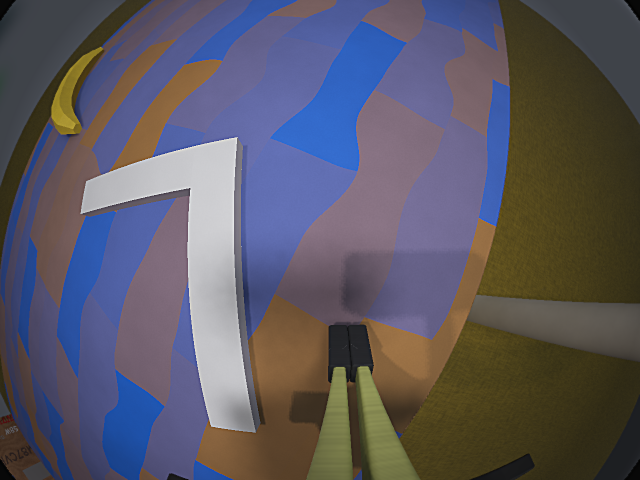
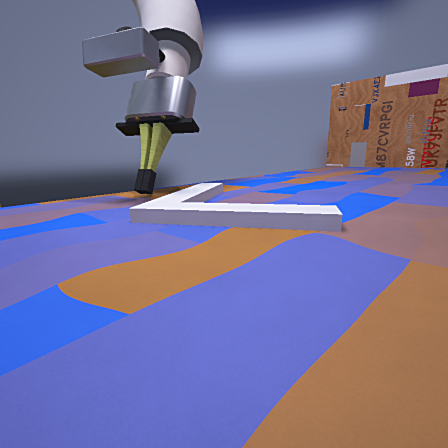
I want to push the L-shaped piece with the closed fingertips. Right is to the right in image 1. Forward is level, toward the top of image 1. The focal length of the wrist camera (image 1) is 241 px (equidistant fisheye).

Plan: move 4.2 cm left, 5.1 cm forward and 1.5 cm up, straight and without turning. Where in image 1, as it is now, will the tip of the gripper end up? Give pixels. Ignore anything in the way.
(252, 221)

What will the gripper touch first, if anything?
Nothing
